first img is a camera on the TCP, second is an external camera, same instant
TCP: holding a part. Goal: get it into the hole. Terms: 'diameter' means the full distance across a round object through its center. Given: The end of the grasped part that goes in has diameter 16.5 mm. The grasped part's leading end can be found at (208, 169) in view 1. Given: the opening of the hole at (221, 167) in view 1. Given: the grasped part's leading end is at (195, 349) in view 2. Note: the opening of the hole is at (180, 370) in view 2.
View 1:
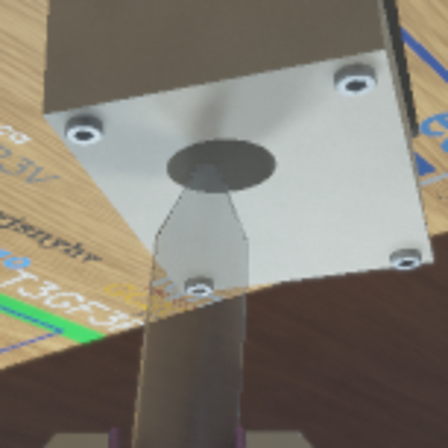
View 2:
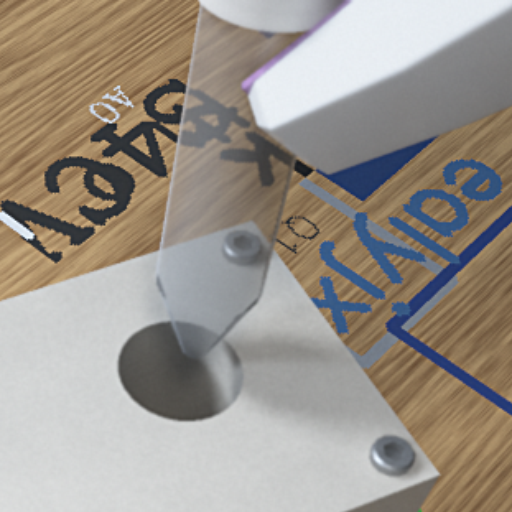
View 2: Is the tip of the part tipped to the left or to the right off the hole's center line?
right
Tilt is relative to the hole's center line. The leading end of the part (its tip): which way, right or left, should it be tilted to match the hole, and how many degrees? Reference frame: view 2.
Left, 3°
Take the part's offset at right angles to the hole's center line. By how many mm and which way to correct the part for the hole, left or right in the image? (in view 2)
1.4 mm left
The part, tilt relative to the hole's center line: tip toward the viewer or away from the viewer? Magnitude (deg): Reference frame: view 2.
6° toward
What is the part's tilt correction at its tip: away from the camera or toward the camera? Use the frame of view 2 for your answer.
The tip needs 6° away from the camera.
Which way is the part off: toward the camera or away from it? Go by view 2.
Away from the camera, 3.4 mm.
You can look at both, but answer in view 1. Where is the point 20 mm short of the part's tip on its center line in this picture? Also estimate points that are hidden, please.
(199, 270)
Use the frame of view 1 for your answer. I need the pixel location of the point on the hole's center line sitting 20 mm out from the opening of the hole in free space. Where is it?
(226, 267)
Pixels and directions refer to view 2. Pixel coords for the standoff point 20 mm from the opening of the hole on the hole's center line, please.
(202, 287)
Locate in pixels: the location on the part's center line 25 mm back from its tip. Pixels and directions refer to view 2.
(220, 228)
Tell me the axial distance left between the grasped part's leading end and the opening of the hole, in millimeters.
1.8
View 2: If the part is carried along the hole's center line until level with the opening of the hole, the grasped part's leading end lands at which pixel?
(193, 356)
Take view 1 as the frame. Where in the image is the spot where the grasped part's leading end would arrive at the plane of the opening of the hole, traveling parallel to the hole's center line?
(207, 160)
